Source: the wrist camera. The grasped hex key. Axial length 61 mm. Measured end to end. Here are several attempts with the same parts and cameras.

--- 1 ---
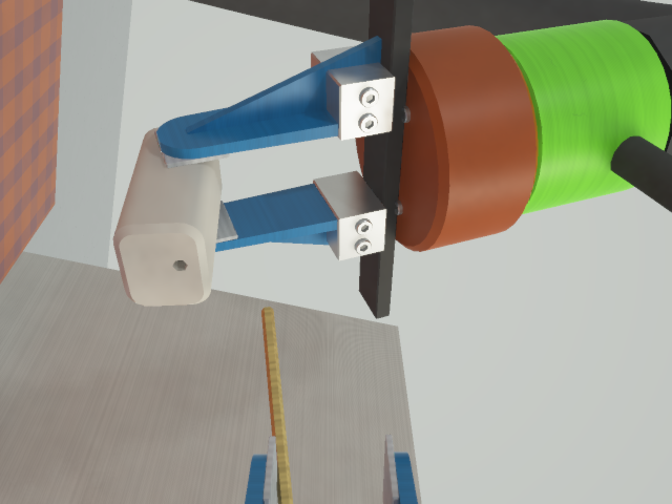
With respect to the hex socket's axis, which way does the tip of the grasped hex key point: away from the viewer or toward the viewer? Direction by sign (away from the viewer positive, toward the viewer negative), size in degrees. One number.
-12
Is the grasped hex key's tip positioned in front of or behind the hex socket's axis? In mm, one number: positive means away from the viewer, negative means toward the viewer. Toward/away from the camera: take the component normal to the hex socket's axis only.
9.8
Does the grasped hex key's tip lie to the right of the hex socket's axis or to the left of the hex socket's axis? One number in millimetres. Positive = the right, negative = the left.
23.1

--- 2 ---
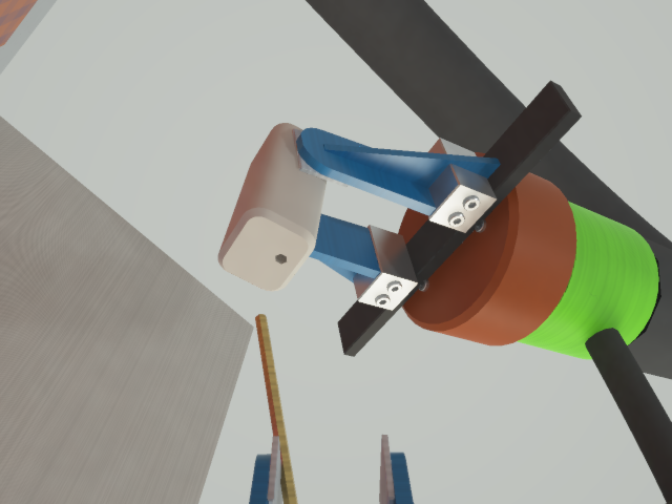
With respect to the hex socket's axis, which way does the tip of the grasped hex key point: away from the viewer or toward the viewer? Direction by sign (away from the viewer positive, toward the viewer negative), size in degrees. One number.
-5
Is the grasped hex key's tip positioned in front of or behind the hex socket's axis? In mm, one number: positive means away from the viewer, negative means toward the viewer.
4.3
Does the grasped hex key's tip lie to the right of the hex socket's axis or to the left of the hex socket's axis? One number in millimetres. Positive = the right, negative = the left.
-1.6
